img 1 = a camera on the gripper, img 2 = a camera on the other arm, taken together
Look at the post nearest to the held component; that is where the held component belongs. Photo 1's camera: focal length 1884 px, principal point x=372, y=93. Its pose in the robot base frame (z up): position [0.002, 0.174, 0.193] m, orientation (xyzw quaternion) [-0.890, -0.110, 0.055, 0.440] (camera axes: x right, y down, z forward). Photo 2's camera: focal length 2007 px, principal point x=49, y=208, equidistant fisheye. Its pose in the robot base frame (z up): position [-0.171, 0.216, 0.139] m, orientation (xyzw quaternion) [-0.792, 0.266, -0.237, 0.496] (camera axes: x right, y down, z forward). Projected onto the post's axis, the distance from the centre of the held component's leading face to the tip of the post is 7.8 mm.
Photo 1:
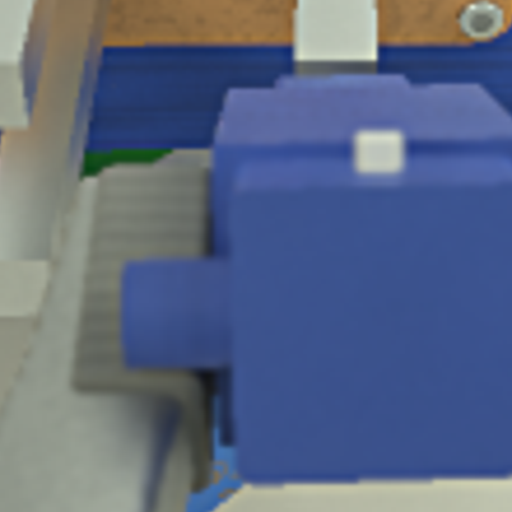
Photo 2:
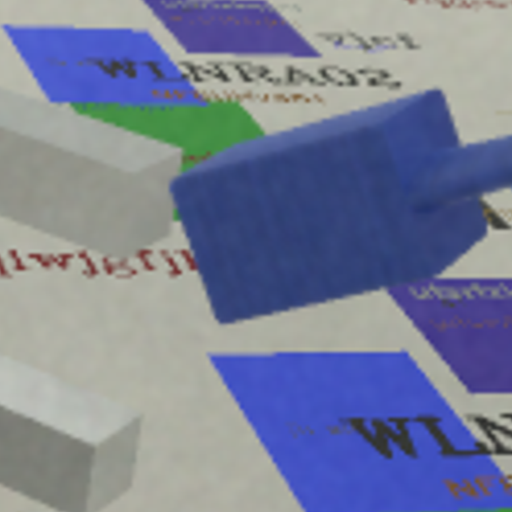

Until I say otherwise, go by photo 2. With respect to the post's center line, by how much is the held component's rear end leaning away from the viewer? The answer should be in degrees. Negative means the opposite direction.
-12

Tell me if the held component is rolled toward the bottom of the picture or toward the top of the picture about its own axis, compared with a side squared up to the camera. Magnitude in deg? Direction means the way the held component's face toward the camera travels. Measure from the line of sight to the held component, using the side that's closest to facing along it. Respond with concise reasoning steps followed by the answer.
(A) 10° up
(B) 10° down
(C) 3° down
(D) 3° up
Across its leading end, its midline runs from x=201, y=161 to x=251, y=304
Square to the camera, that would run from x=207, y=159 to x=245, y=307
So it's rolled about 10° toward the bottom of the picture
So: B

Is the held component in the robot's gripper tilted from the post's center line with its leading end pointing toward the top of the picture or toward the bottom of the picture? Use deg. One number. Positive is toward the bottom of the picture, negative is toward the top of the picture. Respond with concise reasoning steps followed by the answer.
Leading end at x=226, y=233
20 mm back along its center line: x=415, y=185
If it were straight, that would be at x=420, y=303
The difference has a component of 108.6 px toward the top of the picture
At about 11.25 px/mm, that's 108.6 / 11.25 = 9.7 mm
Its rear end leans asin(9.7 / 20) = 29° that way, so its leading end points toward the bottom of the picture
So: 29
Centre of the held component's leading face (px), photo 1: x=342, y=140
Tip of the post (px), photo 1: x=336, y=93
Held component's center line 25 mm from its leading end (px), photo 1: x=350, y=176
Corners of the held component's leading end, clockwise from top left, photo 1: x=274, y=76, x=407, y=73, x=409, y=204, x=277, y=207
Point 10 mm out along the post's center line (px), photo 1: x=335, y=150
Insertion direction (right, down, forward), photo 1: [-0.01, -0.61, 0.79]
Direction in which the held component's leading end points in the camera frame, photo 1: [-0.05, -0.11, 0.99]
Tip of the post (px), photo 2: x=152, y=204
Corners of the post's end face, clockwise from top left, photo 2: x=133, y=173, x=183, y=149, x=170, y=234, x=121, y=261
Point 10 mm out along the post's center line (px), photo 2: x=244, y=238
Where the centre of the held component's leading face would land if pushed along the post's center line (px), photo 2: x=155, y=207
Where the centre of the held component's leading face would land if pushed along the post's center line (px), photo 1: x=342, y=97
